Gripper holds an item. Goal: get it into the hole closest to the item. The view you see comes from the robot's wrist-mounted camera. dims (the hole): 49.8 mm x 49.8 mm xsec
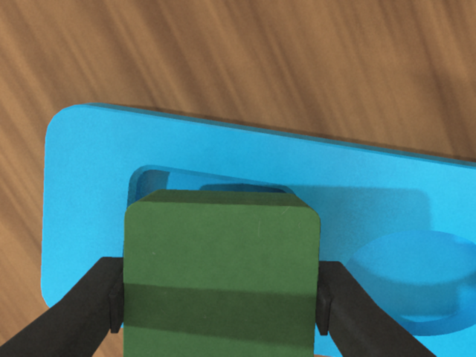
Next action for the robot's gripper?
Tilt the item's back end 10° away from the camera, pivoting on its leading end. Twist it 7° clockwise, as seen from its back end. Shift the item 6 mm left. Then guide it straight in.
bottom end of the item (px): [223, 265]
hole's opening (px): [205, 253]
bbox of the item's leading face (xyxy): [146, 188, 302, 340]
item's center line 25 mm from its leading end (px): [220, 297]
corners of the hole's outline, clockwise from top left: [136, 168], [295, 192], [267, 329], [123, 308]
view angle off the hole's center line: 26°
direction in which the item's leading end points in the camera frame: [-0.01, -0.09, 1.00]
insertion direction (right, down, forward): [0.00, -0.25, 0.97]
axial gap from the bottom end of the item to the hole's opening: 6 mm
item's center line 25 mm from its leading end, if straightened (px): [219, 313]
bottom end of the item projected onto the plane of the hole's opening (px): [223, 257]
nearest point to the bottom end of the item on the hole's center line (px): [204, 261]
